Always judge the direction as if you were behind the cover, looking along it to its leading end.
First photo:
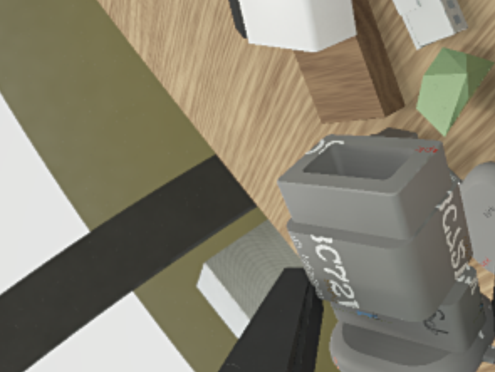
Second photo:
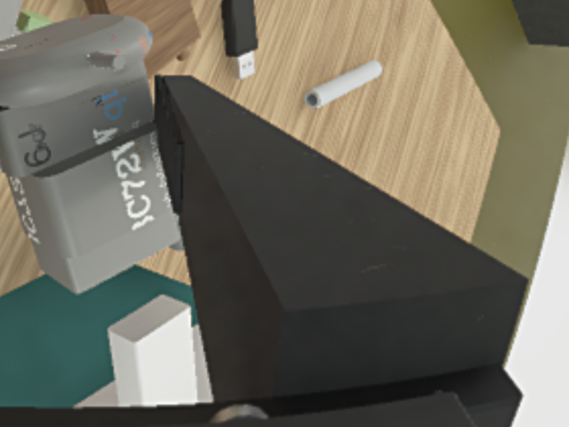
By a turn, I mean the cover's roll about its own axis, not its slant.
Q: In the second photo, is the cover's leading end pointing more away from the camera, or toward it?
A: Away

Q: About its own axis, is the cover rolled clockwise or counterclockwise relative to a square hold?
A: Counterclockwise
